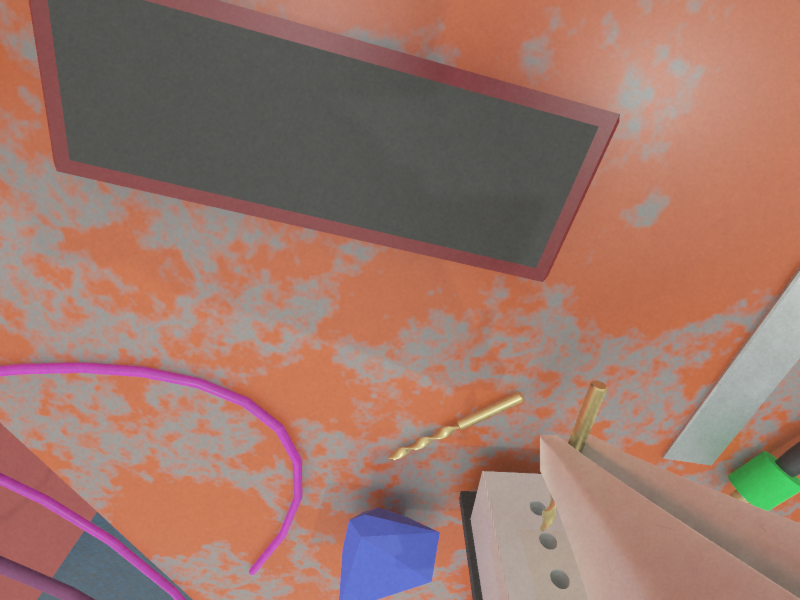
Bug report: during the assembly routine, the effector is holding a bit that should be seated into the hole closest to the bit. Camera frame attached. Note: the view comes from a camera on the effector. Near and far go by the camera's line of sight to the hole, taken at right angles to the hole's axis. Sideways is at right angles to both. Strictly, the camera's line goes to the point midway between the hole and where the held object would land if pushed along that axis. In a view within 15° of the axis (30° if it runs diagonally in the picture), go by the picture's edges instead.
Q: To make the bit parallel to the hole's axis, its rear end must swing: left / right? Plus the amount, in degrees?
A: 0°
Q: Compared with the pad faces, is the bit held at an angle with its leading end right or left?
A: left
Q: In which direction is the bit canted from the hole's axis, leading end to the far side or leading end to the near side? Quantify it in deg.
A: 0°
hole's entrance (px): [548, 540]
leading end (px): [543, 526]
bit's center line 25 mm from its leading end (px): [564, 472]
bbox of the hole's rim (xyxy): [539, 532, 557, 549]
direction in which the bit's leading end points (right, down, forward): [-0.07, 0.87, 0.49]
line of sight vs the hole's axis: 37°
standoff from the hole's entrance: 5 mm
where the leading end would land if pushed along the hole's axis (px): [540, 535]
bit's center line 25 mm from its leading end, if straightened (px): [564, 472]
